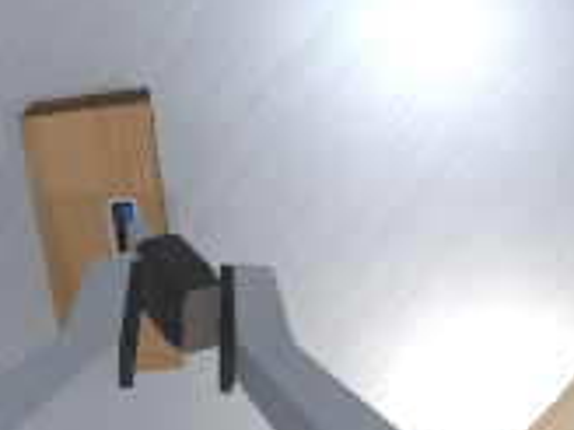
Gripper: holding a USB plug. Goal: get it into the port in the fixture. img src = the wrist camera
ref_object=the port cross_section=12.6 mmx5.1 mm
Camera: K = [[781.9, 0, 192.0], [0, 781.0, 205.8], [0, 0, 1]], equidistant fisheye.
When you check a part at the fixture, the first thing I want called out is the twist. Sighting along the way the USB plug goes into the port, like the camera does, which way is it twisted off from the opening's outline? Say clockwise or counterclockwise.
clockwise
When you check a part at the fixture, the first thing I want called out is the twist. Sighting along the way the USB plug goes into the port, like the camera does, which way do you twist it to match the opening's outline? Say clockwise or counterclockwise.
counterclockwise
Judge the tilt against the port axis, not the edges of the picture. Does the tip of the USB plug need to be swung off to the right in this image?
Yes.
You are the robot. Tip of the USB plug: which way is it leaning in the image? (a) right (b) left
b
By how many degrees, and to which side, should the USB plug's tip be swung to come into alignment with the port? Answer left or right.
25 degrees, right
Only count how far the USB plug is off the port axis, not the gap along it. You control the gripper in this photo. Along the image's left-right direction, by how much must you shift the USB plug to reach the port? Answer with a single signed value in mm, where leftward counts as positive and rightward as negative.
+3 mm
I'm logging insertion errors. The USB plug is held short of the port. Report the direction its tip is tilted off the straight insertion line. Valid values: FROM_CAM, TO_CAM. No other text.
TO_CAM
